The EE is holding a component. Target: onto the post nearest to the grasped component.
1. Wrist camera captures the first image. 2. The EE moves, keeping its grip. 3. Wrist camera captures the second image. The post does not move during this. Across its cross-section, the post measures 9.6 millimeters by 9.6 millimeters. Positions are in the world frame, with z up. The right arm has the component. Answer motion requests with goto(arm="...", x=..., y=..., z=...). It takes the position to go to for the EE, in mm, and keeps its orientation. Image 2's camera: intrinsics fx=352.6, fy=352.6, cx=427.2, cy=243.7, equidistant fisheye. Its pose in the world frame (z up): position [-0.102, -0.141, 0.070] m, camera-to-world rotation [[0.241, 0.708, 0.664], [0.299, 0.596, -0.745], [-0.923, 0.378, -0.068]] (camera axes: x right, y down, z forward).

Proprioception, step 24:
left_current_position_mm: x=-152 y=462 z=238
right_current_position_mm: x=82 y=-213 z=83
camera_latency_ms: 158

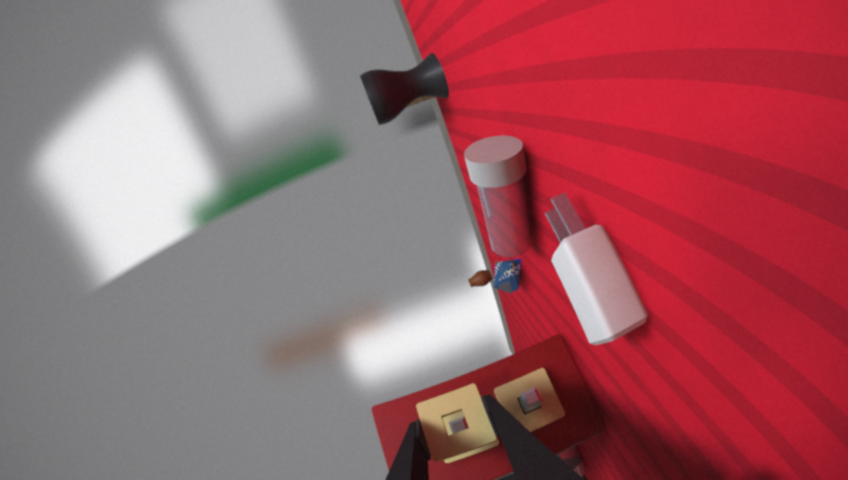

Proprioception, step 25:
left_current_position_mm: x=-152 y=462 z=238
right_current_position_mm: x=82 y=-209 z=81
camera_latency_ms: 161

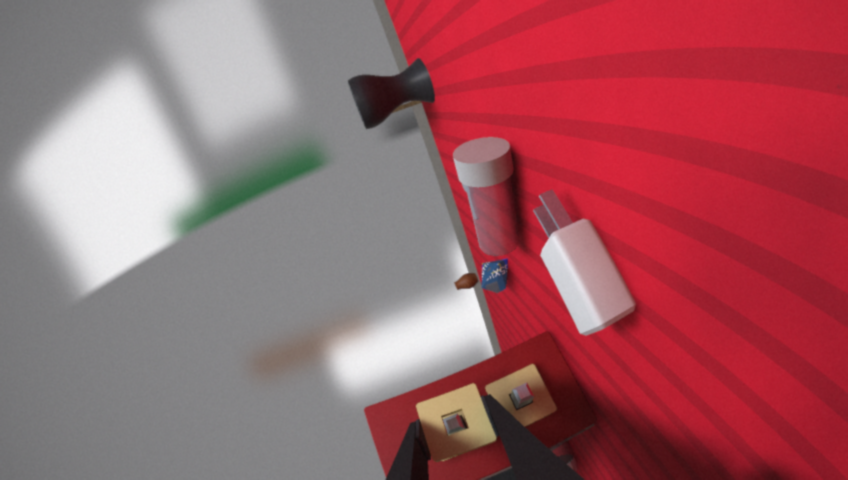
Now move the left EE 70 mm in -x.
goto(arm="left", x=-222, y=462, z=238)
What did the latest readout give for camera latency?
161 ms
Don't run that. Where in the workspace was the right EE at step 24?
x=82 y=-213 z=83
